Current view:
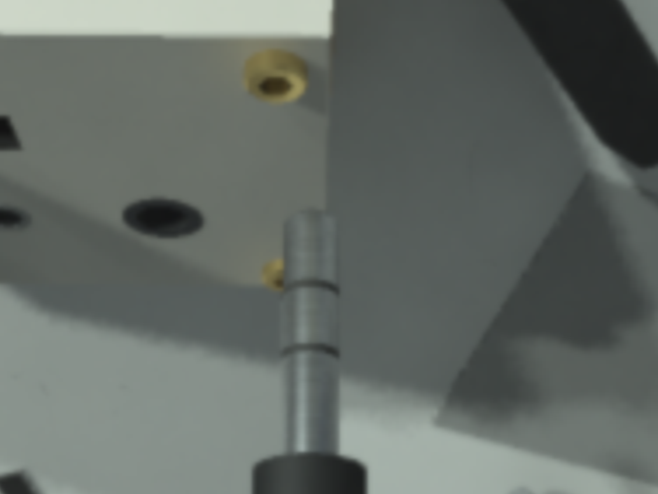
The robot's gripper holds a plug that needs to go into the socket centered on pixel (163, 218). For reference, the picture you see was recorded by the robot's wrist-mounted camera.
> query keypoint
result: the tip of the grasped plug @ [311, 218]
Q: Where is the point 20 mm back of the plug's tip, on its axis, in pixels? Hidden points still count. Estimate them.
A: [310, 383]
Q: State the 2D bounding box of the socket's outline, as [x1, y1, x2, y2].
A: [136, 205, 189, 231]
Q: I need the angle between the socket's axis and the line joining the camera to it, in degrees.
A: 63
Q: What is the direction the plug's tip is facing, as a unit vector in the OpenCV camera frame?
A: [0.00, -0.97, 0.24]
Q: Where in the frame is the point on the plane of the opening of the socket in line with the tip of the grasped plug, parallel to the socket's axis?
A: [311, 167]
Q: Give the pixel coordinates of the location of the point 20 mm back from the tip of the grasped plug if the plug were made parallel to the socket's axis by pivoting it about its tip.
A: [309, 384]
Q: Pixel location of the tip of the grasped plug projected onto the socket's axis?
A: [161, 266]
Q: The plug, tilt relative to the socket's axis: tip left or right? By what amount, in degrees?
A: 0 degrees
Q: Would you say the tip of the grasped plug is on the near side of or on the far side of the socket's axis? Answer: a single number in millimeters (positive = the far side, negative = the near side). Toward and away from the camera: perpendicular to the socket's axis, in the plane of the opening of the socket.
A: -14
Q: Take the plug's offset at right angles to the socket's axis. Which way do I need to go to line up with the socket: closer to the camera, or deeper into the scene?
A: Deeper into the scene.
